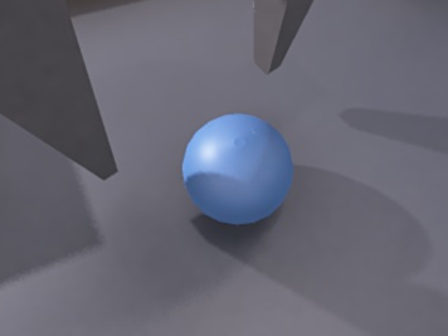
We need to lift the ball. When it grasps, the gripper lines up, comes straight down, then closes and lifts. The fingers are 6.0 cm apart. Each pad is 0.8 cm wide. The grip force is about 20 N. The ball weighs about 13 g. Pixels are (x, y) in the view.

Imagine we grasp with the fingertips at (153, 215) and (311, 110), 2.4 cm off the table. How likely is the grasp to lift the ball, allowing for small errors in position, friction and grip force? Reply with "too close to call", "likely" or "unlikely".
too close to call
